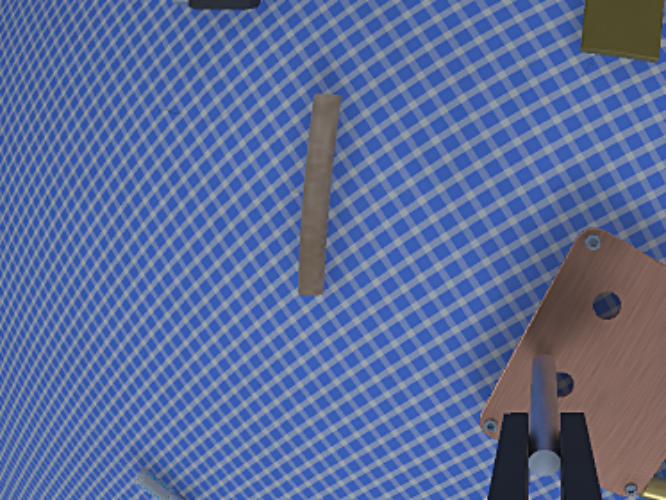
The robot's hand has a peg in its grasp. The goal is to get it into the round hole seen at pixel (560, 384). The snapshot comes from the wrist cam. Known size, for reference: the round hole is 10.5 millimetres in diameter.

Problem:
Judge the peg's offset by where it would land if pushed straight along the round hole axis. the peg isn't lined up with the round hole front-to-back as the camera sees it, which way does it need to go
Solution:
back, away from the camera
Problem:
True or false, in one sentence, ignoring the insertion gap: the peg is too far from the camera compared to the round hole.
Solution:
False, it is not too far from the camera.
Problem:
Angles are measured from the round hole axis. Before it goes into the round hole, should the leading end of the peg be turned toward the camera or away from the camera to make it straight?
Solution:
away
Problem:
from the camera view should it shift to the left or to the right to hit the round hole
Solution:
to the right
